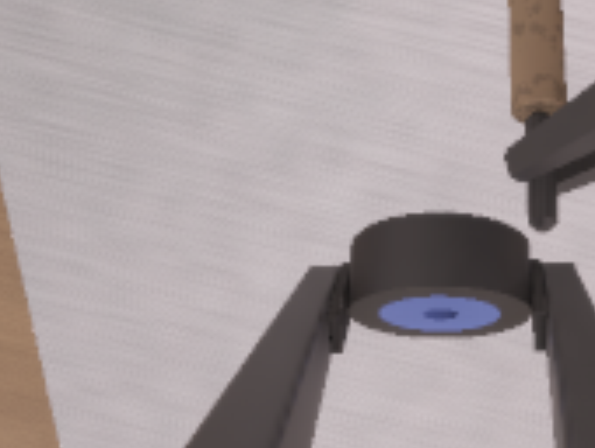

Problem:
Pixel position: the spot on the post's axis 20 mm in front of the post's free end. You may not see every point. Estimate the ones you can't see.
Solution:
(546, 321)
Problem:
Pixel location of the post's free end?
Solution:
(543, 229)
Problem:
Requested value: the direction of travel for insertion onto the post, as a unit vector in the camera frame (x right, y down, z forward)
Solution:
[0.01, -0.93, 0.37]
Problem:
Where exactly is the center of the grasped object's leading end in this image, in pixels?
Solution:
(440, 244)
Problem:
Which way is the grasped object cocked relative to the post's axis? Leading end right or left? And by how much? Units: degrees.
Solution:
0°
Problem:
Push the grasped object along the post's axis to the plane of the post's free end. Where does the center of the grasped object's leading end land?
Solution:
(440, 209)
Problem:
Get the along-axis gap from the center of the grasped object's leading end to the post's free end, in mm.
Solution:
7.5 mm
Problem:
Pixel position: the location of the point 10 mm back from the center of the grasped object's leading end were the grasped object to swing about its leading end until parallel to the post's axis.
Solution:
(440, 293)
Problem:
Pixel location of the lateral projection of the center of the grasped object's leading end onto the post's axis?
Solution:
(544, 263)
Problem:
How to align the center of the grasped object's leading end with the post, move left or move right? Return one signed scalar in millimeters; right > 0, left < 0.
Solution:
20.8
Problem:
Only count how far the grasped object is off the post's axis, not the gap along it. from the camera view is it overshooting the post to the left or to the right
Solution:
to the left
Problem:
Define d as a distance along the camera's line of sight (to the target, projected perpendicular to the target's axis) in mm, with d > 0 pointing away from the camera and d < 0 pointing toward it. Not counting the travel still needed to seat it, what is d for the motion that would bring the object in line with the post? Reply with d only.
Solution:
12.0
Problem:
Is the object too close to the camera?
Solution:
Yes.
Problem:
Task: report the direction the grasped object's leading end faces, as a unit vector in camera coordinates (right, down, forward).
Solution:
[0.01, -0.93, 0.37]
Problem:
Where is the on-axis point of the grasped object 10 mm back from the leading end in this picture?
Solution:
(440, 293)
